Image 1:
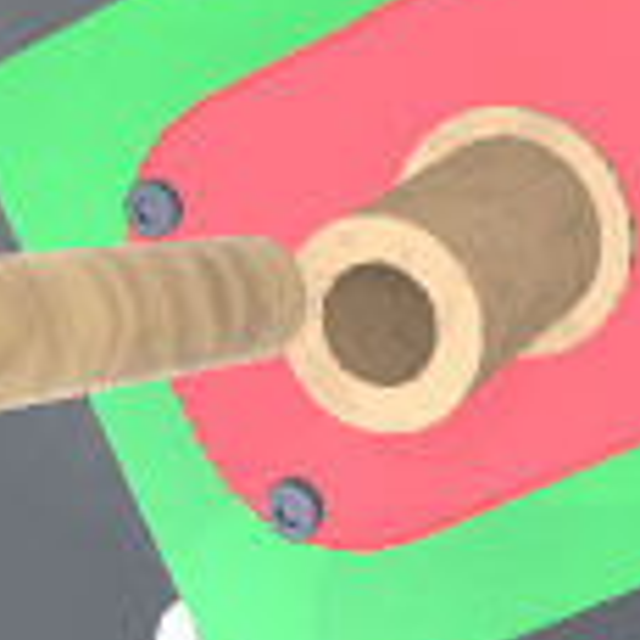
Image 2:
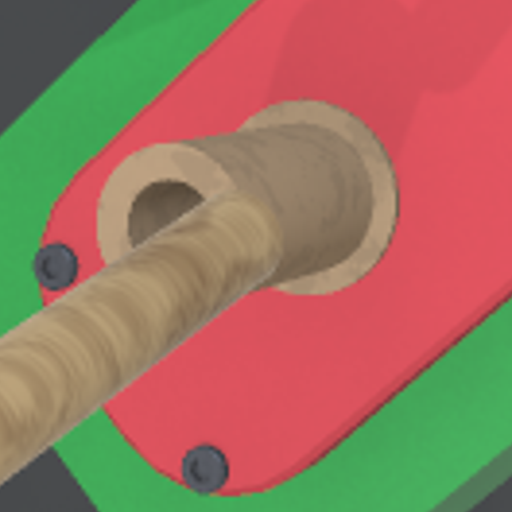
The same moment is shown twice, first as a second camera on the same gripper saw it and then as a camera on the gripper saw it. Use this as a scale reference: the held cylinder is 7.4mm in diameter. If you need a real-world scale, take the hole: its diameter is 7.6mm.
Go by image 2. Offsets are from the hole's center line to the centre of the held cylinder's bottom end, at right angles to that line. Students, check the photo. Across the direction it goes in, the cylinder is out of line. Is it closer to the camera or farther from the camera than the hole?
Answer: Closer
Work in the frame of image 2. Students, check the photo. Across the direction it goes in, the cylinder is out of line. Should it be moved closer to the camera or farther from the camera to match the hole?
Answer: Farther
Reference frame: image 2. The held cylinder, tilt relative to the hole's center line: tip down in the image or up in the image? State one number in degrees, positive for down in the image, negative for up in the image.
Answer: -10.5
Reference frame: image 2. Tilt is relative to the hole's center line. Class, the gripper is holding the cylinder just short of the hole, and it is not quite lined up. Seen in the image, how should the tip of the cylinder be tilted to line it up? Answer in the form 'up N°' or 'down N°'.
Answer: down 10.5°
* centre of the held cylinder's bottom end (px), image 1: (249, 297)
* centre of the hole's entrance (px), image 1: (379, 324)
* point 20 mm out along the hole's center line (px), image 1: (254, 412)
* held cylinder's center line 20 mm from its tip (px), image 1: (124, 314)
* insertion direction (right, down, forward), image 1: [0.41, -0.01, 0.91]
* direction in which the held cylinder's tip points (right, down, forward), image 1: [0.37, 0.18, 0.91]
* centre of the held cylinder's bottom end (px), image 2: (237, 237)
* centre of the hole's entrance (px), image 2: (170, 227)
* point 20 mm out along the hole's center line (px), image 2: (45, 256)
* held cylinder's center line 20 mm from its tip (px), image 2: (119, 322)
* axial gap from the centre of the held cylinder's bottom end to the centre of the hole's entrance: 3.4 mm
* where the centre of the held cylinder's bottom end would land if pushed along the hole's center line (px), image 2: (256, 233)
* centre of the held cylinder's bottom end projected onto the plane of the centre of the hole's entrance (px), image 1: (270, 284)
